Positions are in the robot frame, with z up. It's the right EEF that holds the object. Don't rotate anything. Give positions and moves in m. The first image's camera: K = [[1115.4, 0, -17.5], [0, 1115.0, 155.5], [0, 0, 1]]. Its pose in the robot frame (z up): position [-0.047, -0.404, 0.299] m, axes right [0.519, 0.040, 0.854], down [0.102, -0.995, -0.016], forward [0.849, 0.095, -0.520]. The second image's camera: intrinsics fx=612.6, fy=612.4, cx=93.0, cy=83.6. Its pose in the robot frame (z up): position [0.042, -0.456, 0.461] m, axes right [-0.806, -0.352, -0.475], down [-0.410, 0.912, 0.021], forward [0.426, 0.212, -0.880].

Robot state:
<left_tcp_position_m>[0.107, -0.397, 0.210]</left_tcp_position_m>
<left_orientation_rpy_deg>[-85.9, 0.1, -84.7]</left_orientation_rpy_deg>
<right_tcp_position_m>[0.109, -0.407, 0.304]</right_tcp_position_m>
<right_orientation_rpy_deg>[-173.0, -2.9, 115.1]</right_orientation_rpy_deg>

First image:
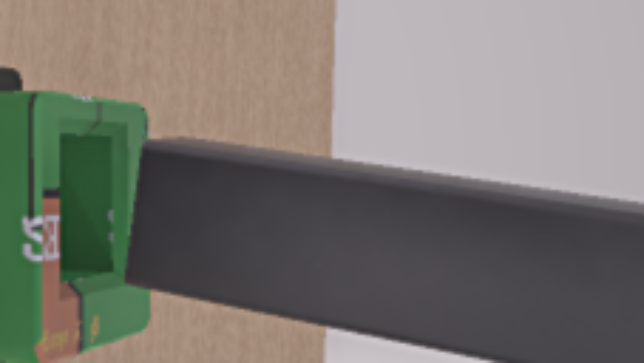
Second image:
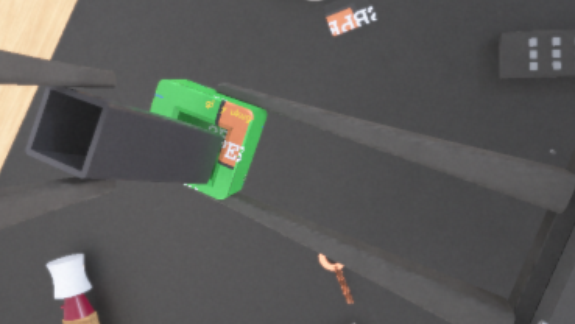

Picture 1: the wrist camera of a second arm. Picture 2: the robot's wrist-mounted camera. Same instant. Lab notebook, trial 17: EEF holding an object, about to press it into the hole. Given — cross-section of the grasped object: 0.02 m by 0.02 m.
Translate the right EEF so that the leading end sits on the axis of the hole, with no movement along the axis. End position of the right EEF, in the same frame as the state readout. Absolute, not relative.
[0.112, -0.407, 0.304]

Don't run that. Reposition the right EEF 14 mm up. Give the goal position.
[0.109, -0.407, 0.318]
